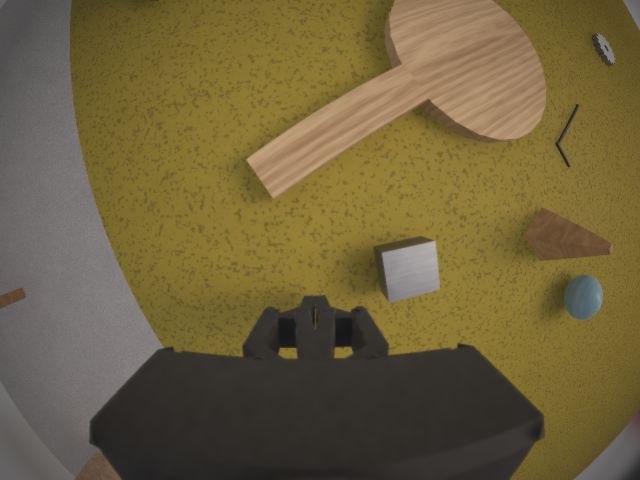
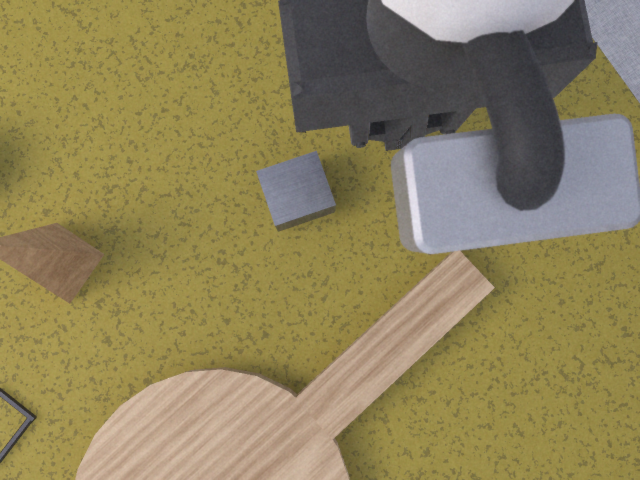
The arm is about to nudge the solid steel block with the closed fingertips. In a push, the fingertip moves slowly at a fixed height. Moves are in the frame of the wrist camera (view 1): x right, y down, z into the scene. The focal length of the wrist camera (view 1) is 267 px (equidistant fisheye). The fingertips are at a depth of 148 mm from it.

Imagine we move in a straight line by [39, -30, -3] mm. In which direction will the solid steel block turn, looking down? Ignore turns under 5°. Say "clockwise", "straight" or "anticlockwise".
clockwise

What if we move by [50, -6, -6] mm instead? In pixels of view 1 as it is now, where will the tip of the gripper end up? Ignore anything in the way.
[404, 298]
